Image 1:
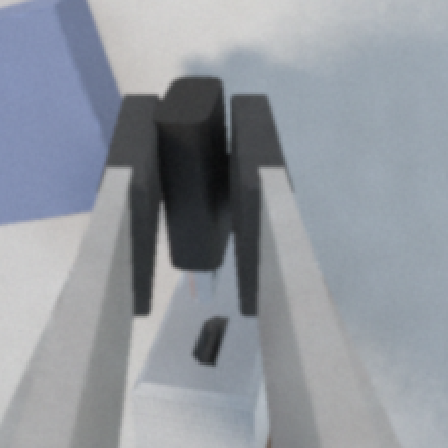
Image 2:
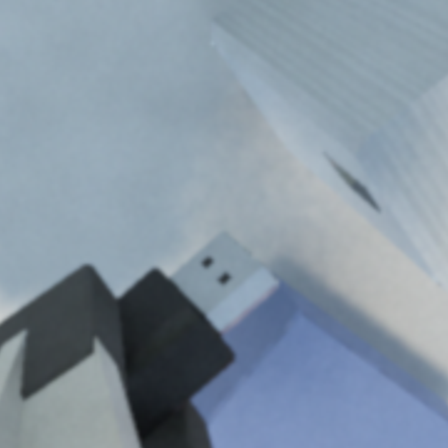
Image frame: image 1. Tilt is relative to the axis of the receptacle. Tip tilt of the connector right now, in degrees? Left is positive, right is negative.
-3°

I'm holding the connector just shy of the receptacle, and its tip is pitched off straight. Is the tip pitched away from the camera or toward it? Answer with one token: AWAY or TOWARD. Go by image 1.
AWAY

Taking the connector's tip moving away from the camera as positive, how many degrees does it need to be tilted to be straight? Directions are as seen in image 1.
-4°
